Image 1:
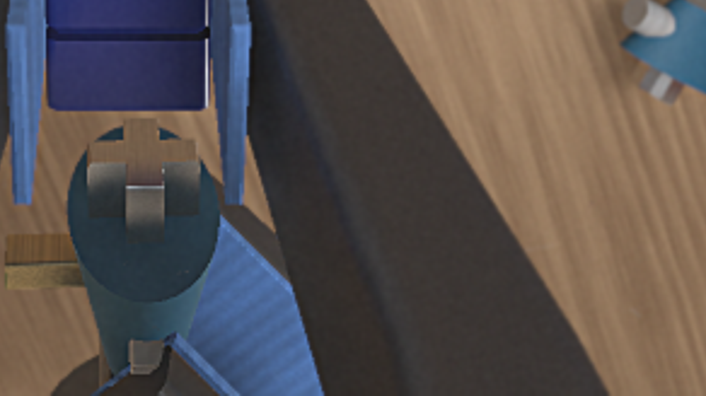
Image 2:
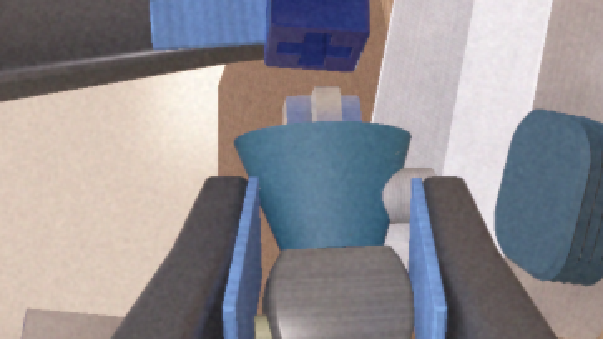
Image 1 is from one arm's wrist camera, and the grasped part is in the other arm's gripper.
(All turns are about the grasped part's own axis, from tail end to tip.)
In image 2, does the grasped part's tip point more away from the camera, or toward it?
Away

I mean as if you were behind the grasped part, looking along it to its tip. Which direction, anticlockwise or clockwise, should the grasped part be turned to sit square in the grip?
Anticlockwise

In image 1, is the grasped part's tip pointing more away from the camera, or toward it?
Toward

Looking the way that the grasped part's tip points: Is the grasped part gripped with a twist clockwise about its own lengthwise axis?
Yes

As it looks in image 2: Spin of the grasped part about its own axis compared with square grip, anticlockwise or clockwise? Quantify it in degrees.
Clockwise, 10.3 degrees
